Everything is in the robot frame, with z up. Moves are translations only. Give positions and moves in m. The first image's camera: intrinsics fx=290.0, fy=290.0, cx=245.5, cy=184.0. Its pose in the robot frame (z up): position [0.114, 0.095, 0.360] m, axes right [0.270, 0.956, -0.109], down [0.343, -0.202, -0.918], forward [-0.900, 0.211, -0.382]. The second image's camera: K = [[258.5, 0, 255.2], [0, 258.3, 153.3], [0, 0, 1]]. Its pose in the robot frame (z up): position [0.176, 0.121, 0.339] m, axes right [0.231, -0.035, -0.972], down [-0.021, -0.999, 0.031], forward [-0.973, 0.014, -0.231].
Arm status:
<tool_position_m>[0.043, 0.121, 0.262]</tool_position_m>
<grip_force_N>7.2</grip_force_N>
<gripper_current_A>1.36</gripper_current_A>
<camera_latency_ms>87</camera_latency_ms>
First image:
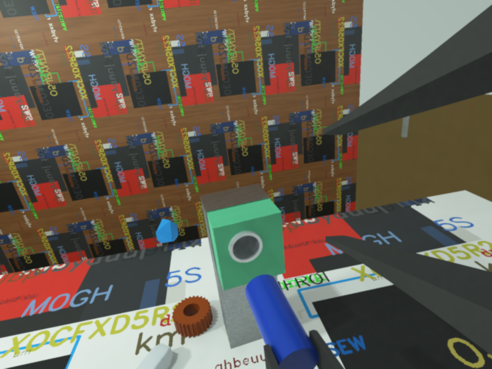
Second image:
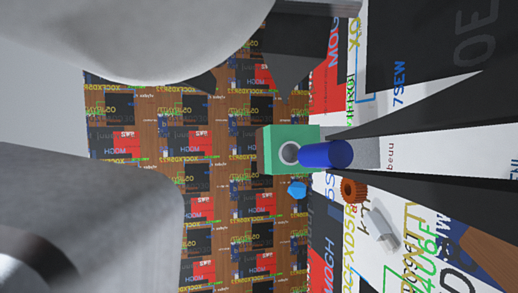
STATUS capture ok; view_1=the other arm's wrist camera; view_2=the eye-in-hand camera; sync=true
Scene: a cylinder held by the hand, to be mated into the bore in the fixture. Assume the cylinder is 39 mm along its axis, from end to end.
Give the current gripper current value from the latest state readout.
1.36 A
